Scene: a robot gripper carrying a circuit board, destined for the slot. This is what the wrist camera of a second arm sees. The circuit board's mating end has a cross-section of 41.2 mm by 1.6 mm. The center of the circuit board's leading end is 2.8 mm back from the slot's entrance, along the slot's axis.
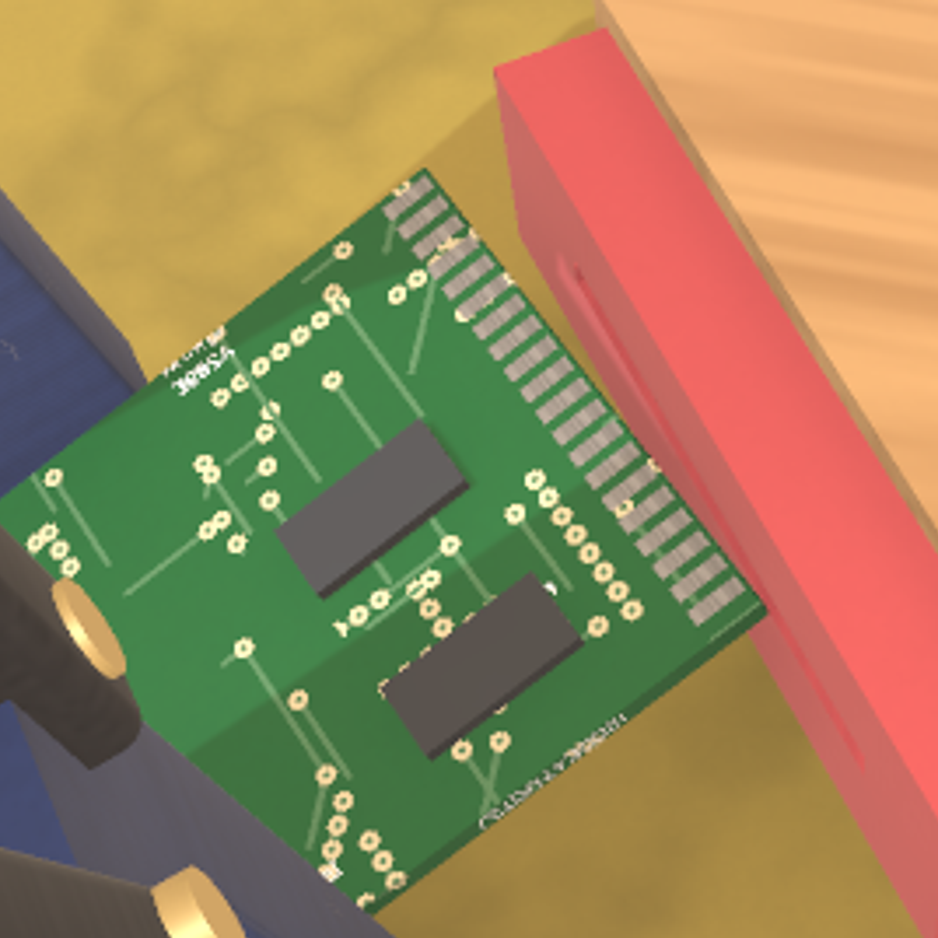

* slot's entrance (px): (711, 505)
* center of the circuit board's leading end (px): (590, 379)
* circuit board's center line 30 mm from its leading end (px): (215, 669)
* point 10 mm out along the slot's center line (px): (561, 565)
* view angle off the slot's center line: 77°
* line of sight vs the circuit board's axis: 88°
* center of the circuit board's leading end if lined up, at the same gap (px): (670, 521)
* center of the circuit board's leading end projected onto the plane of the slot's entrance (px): (630, 363)
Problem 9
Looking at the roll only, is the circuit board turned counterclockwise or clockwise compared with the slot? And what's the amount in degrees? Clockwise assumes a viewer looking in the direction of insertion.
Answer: clockwise, 1°
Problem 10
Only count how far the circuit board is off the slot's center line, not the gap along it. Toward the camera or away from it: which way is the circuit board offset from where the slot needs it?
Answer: Away
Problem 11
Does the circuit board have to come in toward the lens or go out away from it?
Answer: in
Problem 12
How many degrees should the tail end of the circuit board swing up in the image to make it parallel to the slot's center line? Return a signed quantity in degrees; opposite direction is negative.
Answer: 16
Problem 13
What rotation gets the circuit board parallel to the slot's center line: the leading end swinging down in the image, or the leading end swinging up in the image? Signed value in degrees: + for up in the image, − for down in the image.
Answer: -16
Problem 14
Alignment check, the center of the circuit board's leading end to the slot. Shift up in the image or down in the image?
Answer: down
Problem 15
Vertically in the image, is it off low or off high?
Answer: High
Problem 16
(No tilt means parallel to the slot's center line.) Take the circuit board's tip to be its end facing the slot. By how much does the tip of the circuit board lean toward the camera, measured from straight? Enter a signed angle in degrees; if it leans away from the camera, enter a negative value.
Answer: 10°
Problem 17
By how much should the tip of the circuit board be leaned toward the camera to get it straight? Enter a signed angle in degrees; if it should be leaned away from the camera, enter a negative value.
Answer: -10°
